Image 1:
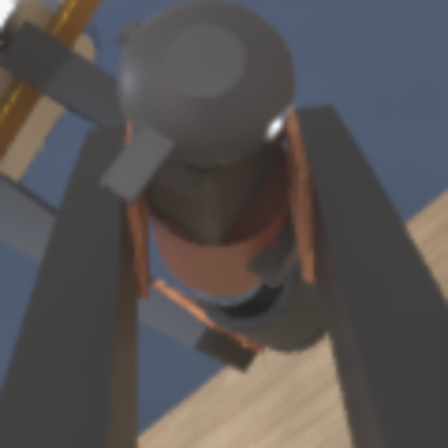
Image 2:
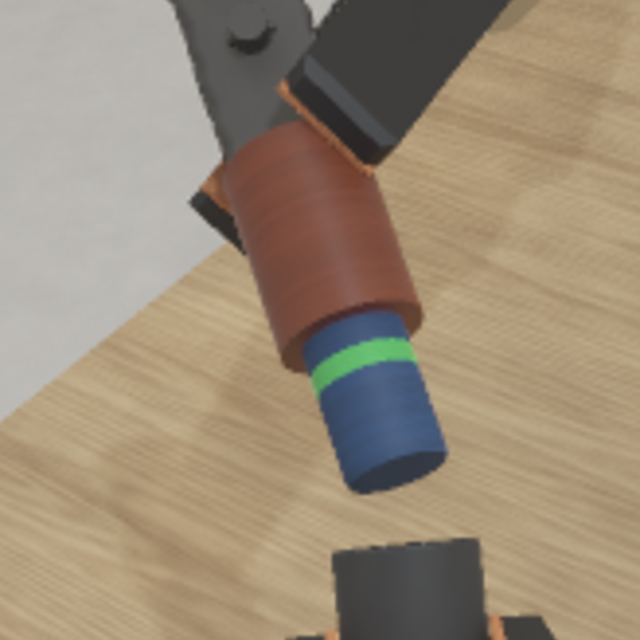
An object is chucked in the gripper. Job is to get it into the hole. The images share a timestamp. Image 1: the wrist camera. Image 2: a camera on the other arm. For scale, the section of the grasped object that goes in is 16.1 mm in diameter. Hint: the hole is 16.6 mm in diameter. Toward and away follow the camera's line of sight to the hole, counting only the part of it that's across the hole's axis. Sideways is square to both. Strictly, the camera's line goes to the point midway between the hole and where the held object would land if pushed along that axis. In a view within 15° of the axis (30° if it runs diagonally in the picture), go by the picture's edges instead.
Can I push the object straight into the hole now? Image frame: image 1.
No. Swing the object's tail end 12° toward the bottom of the picture and 15° away from the viewer, pivoting on its tip. Then slide it straight in.
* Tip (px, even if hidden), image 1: (225, 265)
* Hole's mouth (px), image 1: (244, 275)
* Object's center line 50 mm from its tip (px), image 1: (216, 178)
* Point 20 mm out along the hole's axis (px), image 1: (206, 254)
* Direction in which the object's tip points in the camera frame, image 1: [0.04, 0.38, 0.92]
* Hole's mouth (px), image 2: (405, 544)
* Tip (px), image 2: (398, 473)
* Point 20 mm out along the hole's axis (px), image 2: (392, 408)
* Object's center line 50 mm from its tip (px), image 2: (296, 173)
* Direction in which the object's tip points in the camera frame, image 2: [0.32, 0.94, -0.15]
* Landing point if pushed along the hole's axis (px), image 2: (405, 544)
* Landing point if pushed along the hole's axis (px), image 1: (244, 276)

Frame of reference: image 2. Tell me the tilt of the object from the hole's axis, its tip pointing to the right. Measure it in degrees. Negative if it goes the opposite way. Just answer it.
+13
